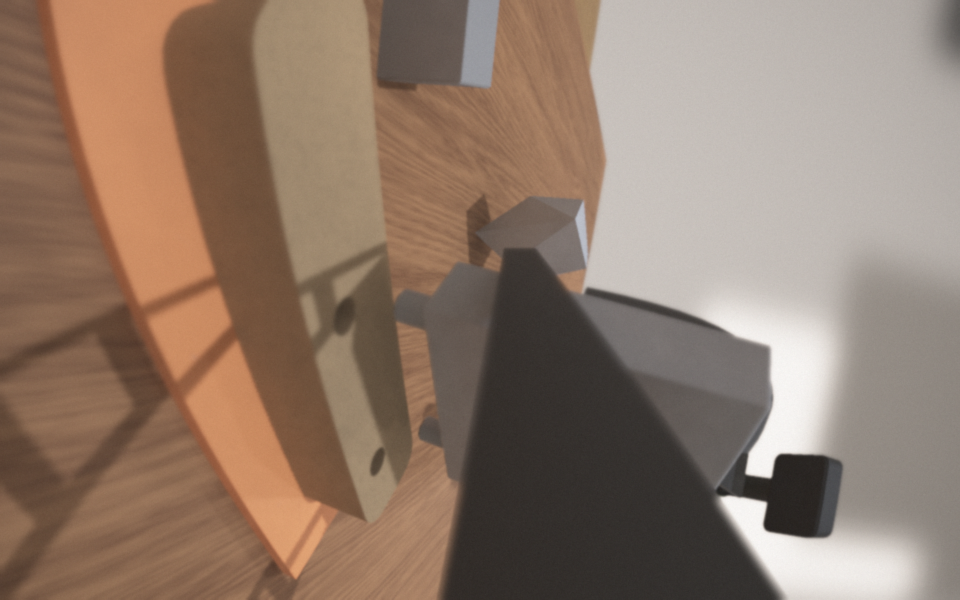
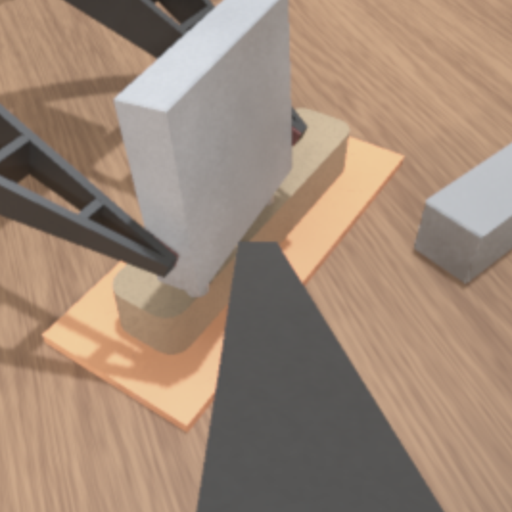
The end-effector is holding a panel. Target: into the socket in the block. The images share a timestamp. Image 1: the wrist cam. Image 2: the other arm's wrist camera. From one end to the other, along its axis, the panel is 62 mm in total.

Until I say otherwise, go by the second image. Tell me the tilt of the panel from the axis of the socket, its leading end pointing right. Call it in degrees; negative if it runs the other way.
4
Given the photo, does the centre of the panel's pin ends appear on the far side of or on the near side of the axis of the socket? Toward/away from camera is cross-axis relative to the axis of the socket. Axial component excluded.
Near side
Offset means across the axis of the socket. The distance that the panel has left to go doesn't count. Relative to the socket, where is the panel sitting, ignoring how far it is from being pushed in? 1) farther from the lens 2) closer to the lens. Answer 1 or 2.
2
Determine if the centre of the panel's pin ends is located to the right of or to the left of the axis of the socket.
Right
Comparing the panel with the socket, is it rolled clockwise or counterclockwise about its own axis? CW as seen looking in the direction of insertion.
Counterclockwise
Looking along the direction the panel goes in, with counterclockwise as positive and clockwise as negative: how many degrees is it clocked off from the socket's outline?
6°
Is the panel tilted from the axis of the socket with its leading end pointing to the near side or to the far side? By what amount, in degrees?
Near side, 1°
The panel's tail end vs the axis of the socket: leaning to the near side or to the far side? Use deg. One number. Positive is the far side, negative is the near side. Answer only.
1
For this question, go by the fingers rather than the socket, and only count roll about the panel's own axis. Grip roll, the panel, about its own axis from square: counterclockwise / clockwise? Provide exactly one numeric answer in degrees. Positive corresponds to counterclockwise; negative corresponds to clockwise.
6
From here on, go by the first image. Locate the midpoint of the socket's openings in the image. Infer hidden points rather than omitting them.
x=362, y=399
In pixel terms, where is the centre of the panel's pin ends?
x=413, y=374
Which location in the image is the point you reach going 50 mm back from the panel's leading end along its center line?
x=654, y=452
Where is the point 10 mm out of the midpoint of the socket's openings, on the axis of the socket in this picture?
x=411, y=414
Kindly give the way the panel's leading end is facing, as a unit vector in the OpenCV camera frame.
[-0.92, -0.26, 0.31]
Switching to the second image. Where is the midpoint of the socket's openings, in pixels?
x=204, y=223
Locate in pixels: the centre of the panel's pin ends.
x=232, y=243
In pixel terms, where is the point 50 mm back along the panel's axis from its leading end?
x=214, y=87
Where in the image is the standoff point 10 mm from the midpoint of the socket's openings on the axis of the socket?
x=202, y=198
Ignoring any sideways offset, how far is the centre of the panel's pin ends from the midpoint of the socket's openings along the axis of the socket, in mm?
3.4 mm
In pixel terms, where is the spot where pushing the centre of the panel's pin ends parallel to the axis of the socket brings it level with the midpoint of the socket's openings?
x=232, y=251
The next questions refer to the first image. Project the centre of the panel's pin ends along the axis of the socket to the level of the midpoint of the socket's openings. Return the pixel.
x=398, y=370
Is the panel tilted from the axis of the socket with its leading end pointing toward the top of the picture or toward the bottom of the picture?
Up
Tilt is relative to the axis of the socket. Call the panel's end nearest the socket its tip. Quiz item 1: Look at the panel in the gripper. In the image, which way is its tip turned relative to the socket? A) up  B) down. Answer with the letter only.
A
